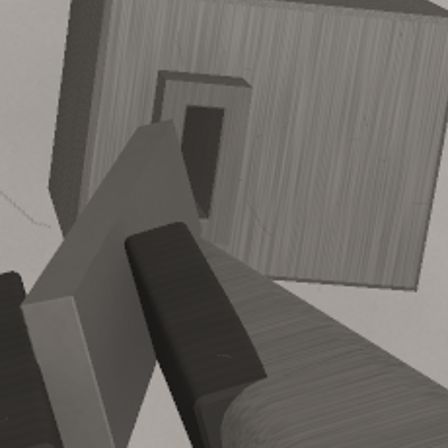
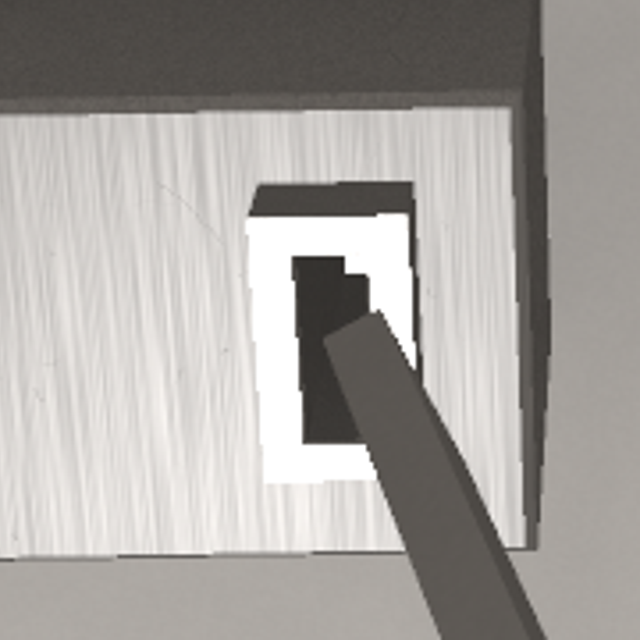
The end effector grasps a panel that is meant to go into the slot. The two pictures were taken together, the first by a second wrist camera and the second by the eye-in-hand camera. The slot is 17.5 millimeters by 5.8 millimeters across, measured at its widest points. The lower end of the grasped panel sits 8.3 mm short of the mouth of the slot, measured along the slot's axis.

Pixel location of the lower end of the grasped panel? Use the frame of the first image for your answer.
(170, 178)
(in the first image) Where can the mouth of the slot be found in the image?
(198, 163)
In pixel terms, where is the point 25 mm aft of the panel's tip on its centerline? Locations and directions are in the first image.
(146, 227)
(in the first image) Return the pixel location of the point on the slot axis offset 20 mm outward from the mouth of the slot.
(227, 206)
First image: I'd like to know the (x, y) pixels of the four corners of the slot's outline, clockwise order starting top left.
(187, 106), (225, 109), (208, 220), (171, 217)
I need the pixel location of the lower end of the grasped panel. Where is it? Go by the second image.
(394, 400)
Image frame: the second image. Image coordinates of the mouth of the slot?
(334, 350)
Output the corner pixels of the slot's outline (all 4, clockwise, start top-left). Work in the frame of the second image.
(294, 258), (364, 256), (374, 441), (306, 442)
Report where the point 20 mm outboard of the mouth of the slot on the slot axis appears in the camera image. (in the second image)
(305, 483)
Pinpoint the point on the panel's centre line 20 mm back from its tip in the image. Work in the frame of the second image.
(453, 537)
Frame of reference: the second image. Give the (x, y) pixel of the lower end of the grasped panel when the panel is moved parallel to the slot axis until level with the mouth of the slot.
(403, 348)
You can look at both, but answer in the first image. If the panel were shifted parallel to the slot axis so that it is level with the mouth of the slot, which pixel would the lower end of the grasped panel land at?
(160, 161)
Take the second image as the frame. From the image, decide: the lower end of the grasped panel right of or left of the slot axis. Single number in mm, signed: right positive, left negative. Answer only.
5.6
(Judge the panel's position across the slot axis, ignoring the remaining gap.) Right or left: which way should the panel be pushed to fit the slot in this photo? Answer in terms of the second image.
It should be pushed to the left.
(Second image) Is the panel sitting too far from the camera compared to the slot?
No
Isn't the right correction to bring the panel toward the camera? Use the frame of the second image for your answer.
No
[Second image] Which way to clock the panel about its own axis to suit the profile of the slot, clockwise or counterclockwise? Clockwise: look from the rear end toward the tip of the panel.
clockwise
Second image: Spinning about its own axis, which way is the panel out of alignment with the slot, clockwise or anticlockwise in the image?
It's out anticlockwise.
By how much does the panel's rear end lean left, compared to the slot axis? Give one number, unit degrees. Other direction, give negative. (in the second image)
-17
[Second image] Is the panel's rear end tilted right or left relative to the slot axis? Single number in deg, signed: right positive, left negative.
17
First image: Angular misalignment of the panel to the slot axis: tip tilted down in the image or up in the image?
down
